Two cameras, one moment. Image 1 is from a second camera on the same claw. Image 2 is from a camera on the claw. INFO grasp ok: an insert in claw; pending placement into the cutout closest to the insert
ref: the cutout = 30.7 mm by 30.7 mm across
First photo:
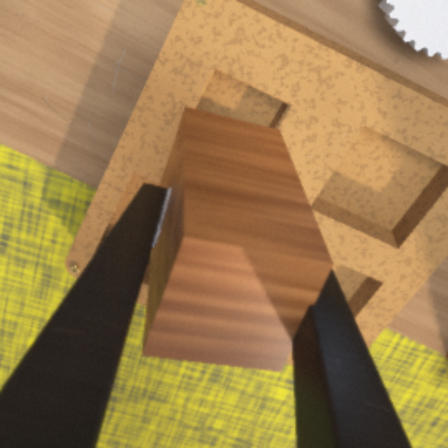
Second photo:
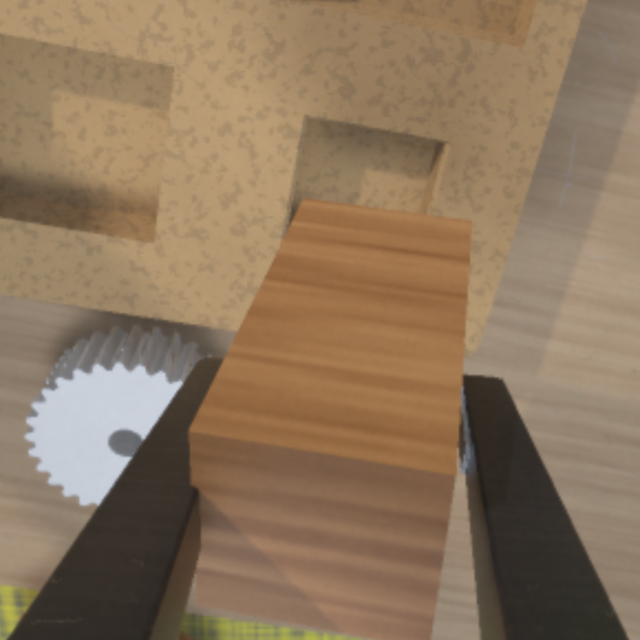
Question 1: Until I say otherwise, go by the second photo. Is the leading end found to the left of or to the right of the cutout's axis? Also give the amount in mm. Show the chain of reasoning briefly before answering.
Leading end at [381, 280], cutout at [363, 194]
Gap along the axis ≈ 32.1 mm
Pushed straight in, it lands at [377, 201]
Its miss has a component of 13.9 px to the right
Scale that way ≈ 4.43 px/mm
Offset = 13.9 / 4.43 = 3.1 mm
Answer: right, 3.1 mm

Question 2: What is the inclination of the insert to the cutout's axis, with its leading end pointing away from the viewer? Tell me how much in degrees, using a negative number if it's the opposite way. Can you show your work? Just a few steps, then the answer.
If it were straight, the insert would be seen about 33° from end-on
It's seen about 36° from end-on
Its rear end leans 36 - 33 = 3° away from the viewer, so its leading end points toward the viewer
Answer: -3

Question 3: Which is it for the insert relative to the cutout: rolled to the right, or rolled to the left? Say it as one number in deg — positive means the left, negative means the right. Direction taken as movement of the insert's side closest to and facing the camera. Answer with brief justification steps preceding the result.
Across its leading end, its midline runs from [301, 268] to [462, 291]
Matched to the cutout, that would run from [302, 259] to [460, 300]
So it's rolled about 8° to the left
Answer: 8
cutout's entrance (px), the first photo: [234, 120]
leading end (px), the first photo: [218, 160]
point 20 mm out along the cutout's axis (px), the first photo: [230, 147]
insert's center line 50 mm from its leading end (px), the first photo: [234, 289]
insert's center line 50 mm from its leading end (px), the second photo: [324, 509]
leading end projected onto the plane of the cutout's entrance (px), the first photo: [227, 114]
